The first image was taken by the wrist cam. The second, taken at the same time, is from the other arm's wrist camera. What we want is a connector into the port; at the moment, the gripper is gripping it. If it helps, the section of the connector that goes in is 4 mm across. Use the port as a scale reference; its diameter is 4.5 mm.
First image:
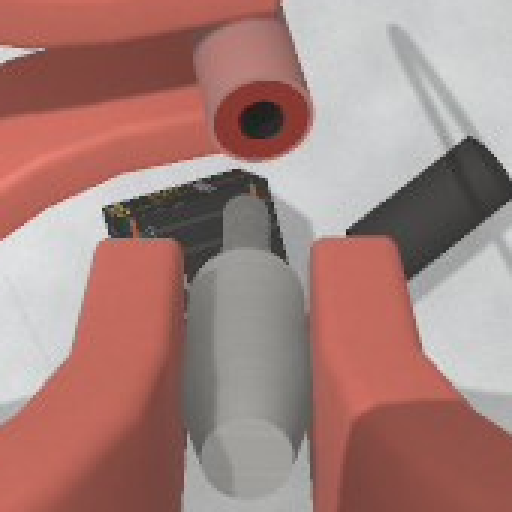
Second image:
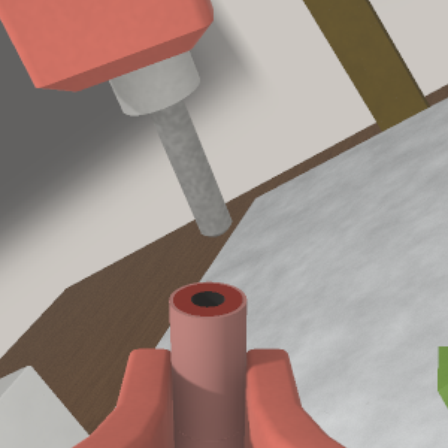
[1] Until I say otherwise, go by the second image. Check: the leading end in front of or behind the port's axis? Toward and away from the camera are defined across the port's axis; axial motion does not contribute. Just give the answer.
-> in front
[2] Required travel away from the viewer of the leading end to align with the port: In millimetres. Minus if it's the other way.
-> 3.2
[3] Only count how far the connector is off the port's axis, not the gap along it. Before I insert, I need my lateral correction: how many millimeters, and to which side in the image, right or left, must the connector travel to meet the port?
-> 1.3 mm, left
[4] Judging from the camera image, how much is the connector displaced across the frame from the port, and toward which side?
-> 1.3 mm toward the right
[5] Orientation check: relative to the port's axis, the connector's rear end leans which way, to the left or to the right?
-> left
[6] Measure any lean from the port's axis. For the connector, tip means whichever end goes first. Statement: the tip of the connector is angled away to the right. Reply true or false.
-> true
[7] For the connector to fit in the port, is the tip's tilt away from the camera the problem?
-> Yes
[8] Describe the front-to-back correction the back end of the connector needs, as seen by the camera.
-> Leaning away from the camera
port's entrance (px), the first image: [261, 120]
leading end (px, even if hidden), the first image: [246, 212]
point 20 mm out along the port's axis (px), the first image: [301, 267]
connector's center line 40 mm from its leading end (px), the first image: [247, 457]
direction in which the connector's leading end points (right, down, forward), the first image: [0.00, -0.30, 0.95]
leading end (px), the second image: [217, 229]
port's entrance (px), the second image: [207, 299]
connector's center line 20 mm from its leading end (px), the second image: [153, 77]
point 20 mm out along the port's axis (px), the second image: [206, 150]
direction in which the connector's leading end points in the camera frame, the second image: [0.34, 0.77, 0.53]
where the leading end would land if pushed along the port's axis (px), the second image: [218, 311]
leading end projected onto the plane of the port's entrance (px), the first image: [227, 134]
